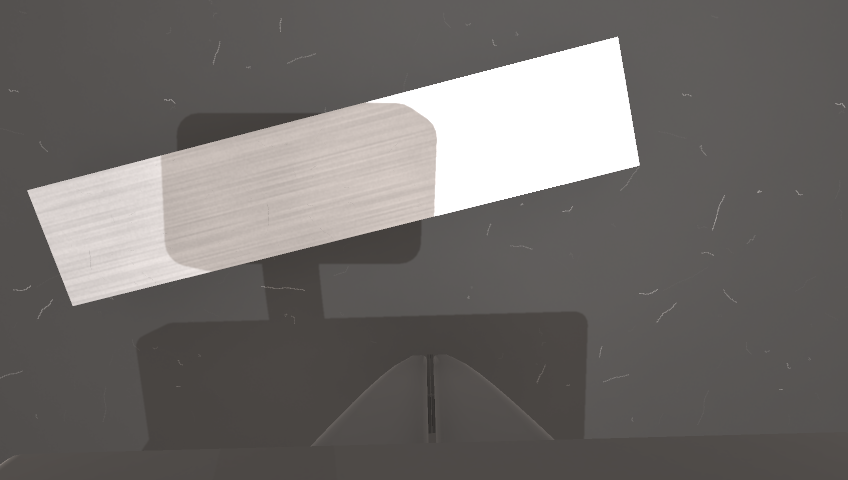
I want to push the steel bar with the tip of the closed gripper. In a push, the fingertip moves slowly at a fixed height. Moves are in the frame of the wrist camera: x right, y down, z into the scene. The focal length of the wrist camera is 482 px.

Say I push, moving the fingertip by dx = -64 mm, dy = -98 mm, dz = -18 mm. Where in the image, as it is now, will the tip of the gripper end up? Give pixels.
(211, 52)

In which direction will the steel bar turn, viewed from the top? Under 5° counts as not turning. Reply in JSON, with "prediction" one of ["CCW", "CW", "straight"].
{"prediction": "CW"}

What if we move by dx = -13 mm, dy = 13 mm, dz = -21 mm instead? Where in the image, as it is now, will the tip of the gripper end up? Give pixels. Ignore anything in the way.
(387, 436)
